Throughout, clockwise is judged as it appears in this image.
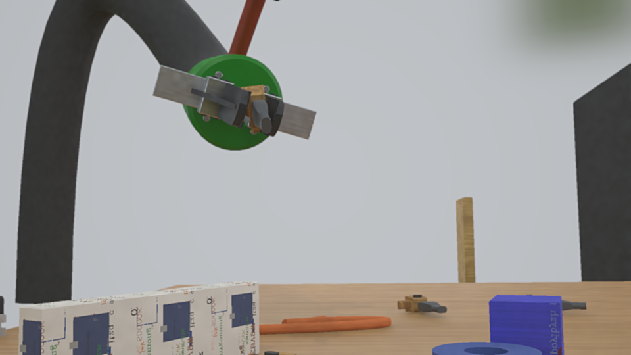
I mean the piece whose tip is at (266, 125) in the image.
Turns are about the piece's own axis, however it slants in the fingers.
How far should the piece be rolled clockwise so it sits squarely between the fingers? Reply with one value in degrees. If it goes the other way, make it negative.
23
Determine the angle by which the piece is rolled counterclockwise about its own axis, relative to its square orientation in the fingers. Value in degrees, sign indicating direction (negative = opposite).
23
